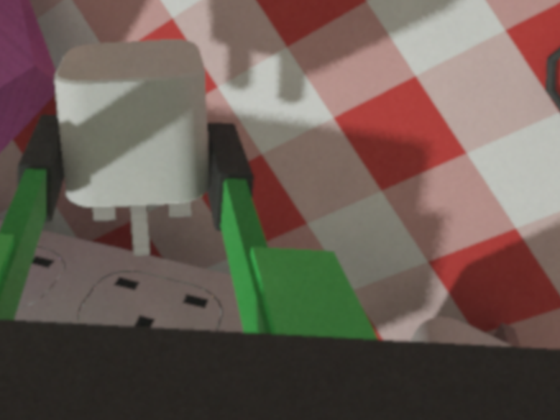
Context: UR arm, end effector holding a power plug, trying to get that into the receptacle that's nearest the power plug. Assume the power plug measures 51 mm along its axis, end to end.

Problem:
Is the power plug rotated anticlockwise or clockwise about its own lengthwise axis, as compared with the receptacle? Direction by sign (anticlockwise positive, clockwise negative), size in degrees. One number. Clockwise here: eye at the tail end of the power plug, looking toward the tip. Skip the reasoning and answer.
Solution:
+19
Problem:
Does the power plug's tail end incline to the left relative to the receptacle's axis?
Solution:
Yes
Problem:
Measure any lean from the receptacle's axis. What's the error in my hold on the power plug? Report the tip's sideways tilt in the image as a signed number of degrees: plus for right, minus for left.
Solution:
6°
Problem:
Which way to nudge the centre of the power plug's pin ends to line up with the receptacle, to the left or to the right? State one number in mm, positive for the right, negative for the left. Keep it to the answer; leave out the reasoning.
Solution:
+4
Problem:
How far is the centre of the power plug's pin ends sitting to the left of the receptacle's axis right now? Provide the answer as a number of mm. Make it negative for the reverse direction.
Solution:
+4
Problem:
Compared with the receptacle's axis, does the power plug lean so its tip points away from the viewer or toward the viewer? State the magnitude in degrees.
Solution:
0°
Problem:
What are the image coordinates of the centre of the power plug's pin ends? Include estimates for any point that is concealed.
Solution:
(142,233)
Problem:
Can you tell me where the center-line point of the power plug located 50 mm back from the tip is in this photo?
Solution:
(130,61)
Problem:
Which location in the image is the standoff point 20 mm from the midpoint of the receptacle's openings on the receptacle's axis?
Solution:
(154,249)
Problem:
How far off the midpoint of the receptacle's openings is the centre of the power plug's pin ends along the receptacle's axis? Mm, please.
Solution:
26 mm
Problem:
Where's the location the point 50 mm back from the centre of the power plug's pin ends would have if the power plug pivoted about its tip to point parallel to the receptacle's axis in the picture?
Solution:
(150,61)
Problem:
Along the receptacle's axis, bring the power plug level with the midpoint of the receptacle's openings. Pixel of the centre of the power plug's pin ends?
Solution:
(138,314)
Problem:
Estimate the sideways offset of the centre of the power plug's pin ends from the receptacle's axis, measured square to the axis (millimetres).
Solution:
4 mm
